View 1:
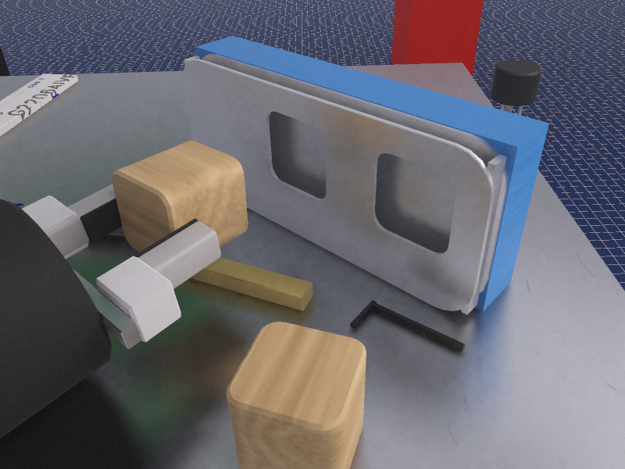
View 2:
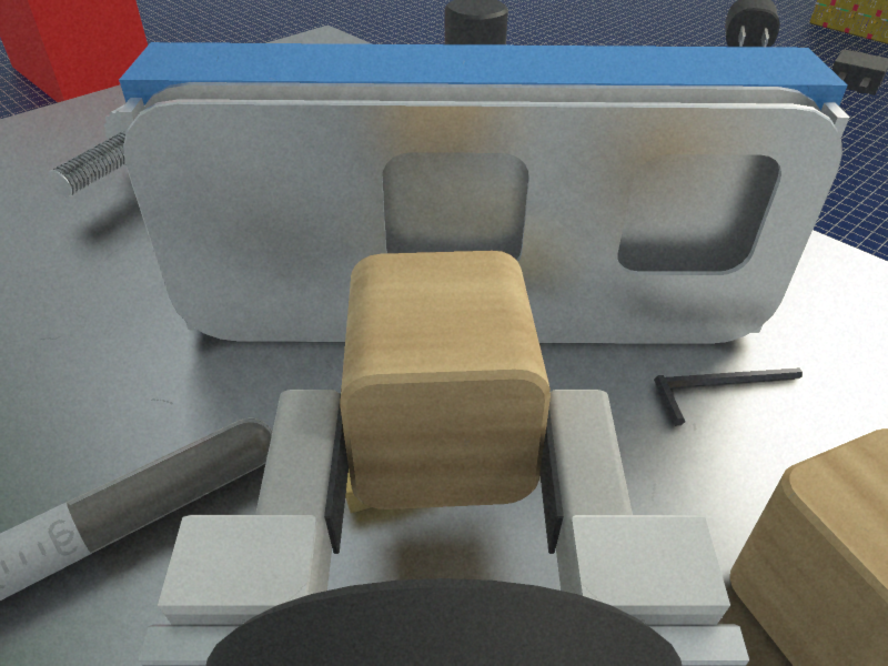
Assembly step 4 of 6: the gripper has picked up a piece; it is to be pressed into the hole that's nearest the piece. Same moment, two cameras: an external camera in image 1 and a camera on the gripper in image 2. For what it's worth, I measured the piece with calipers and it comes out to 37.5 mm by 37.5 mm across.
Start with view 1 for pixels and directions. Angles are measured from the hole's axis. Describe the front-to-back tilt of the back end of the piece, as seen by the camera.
Leaning toward the camera
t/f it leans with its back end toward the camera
true
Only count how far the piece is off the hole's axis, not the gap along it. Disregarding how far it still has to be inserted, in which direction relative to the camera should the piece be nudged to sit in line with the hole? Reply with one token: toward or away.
toward
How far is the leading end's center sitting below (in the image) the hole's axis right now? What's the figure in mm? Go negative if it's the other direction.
-4.0
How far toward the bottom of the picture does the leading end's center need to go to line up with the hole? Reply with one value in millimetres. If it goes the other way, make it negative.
4.0
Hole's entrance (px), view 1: (295, 156)
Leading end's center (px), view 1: (218, 186)
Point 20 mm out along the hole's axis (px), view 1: (266, 171)
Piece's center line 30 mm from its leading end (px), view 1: (163, 213)
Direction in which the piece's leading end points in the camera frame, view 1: [0.64, -0.43, 0.64]
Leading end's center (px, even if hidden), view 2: (436, 317)
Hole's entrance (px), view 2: (454, 217)
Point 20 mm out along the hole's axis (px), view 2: (455, 259)
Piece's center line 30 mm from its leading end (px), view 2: (443, 411)
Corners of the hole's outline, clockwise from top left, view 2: (380, 152), (532, 153), (519, 274), (387, 273)
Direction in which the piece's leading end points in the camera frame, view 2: [-0.05, -0.64, 0.77]
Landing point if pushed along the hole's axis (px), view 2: (437, 212)
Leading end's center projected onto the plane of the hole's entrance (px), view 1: (288, 150)
